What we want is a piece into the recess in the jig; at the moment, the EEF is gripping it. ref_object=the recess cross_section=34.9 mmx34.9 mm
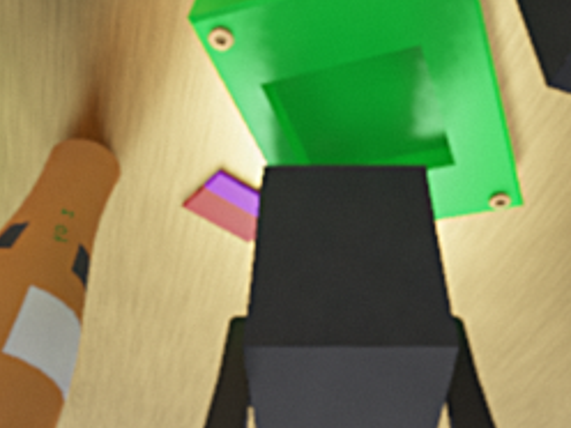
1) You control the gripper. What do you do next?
Tilt the piece's tail end 3° to the left, pivoting on its leading end. Twist it 19° anticlockwise, as seen from its tail end. Move the piece 3.8 mm to the right and 17.0 mm toward the viewer. Then push it straight in.

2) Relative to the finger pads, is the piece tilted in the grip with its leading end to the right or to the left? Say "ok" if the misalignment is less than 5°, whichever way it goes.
ok

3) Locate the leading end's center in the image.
(342, 218)

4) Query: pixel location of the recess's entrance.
(361, 126)

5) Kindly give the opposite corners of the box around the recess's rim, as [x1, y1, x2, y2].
[259, 44, 456, 193]

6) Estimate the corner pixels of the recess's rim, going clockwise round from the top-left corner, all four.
(259, 84), (420, 44), (456, 165), (313, 193)

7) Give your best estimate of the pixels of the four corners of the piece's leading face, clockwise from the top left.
(261, 164), (426, 164), (412, 266), (270, 266)

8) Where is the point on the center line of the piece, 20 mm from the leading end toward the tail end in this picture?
(345, 296)

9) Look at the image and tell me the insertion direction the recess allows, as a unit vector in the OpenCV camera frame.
[0.05, -0.62, 0.78]

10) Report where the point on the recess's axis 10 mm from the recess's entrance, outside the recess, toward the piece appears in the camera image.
(361, 158)

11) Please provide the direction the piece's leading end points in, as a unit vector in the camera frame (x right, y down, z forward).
[0.00, -0.62, 0.79]

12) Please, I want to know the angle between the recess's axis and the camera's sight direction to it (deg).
41°

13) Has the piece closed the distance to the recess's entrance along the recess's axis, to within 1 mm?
no

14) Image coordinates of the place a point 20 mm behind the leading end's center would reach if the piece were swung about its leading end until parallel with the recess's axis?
(339, 296)

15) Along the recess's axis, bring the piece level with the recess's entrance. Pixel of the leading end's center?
(344, 179)

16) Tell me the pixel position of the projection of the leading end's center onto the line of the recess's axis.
(361, 165)
